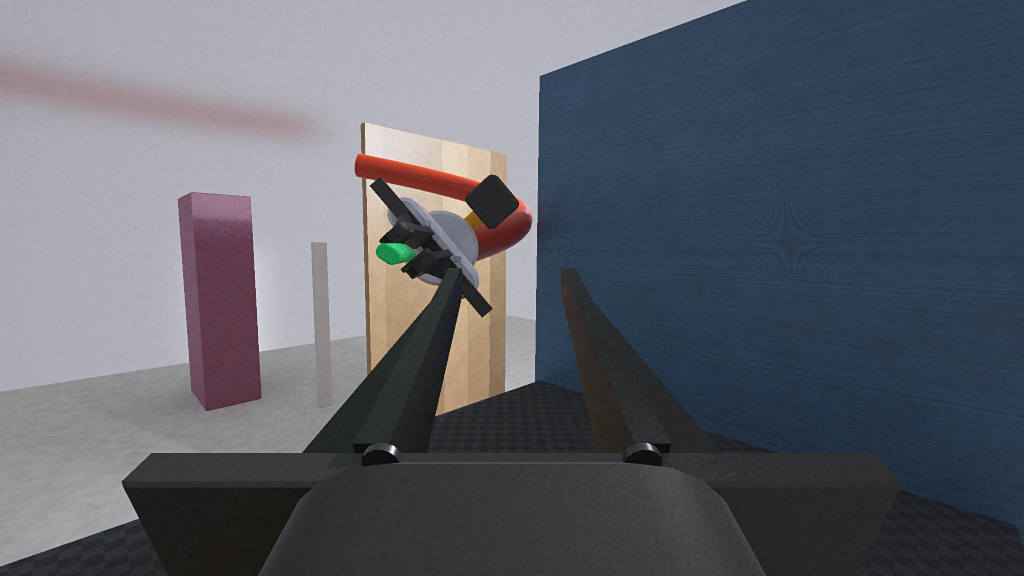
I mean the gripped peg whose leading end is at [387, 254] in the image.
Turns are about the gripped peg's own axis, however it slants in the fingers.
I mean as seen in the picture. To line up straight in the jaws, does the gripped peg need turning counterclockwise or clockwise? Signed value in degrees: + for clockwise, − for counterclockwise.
+16.6
